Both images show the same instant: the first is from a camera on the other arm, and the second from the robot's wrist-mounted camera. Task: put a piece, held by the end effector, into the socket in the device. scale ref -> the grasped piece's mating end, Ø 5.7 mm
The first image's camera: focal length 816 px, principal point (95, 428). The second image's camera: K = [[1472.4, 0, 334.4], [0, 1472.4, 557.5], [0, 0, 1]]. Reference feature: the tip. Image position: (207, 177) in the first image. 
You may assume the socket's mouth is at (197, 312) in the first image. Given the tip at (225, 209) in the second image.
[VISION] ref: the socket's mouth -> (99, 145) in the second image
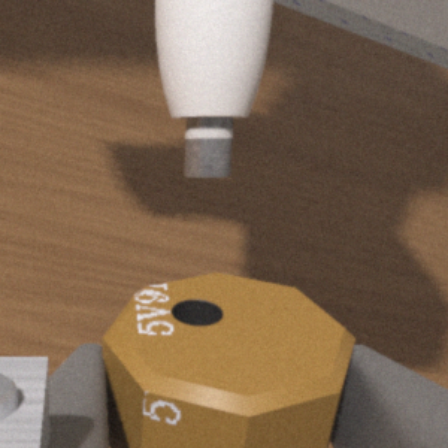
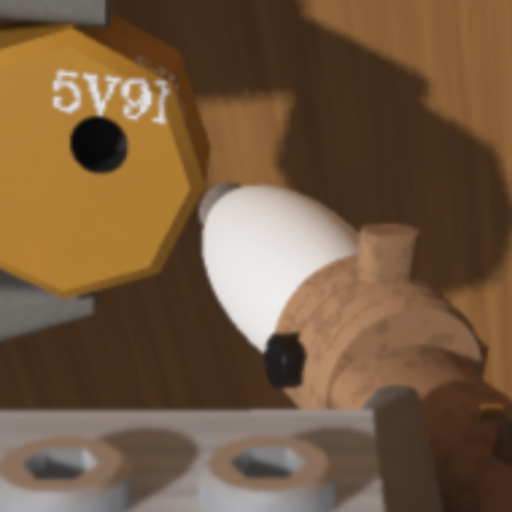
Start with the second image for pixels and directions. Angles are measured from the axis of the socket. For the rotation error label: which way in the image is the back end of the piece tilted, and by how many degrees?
Right, 20°
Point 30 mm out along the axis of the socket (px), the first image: (224, 42)
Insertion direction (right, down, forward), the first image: [-0.01, 0.78, 0.63]
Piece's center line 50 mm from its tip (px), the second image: (441, 425)
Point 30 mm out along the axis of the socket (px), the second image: (62, 240)
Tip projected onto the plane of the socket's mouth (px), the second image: (229, 176)
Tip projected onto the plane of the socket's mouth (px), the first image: (199, 257)
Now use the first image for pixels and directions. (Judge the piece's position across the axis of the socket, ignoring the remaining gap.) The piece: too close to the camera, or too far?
Too far
